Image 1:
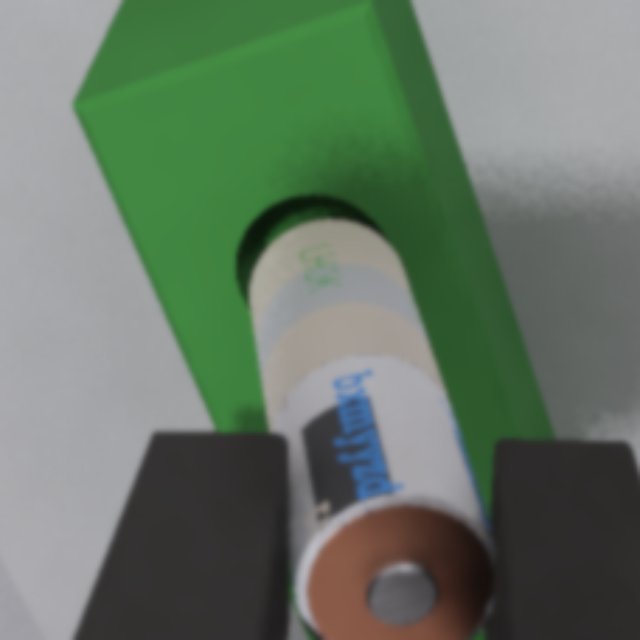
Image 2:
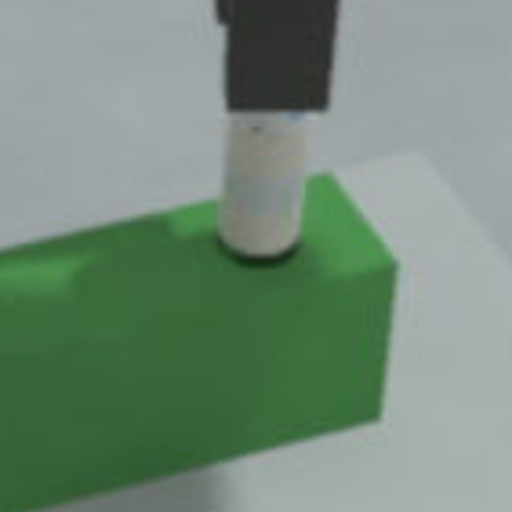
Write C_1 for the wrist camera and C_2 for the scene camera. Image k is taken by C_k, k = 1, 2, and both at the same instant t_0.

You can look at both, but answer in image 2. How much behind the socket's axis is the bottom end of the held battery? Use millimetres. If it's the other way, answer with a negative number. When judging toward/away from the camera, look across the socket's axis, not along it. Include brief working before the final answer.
Image 2: tip at (258, 226), socket at (256, 243)
Image 1: tip at (327, 292), socket at (314, 270)
Let g be the gap along the axis, d the offset away from image 2's camera, and s the offset to the right in image 2
s ≈ 0.1 mm
In image 2 it looks 2.9 mm out along the axis: 0.79 g + 0.61 d = 2.9
In image 1 it looks 1.5 mm across the axis (right is positive): -1.0 d + 0.01 s = 1.5
Solving: g = 4.8 mm, d = -1.5 mm
Answer: -1.5
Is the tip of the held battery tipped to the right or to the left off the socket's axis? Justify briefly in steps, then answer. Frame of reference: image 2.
Tip at (258, 226)
20 mm back along its center line: (267, 142)
If it were straight, that would be at (265, 131)
The difference has a component of 3.4 px to the right
At about 5.93 px/mm, that's 3.4 / 5.93 = 0.6 mm
Its tail end leans asin(0.6 / 20) = 2° that way, so its tip points to the left
Answer: left
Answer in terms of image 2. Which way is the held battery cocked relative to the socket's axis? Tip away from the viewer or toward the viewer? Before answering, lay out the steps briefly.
If it were straight, the held battery would be seen about 52° from end-on
It's seen about 45° from end-on
Its tail end leans 52 - 45 = 7° toward the viewer, so its tip points away from the viewer
Answer: away
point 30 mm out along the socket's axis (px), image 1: (296, 422)
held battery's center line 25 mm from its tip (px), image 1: (359, 419)
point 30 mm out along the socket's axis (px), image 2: (266, 101)
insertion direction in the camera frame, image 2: [-0.02, 0.69, 0.72]
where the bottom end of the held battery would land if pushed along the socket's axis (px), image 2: (256, 248)
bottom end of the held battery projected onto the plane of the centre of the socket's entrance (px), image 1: (330, 271)
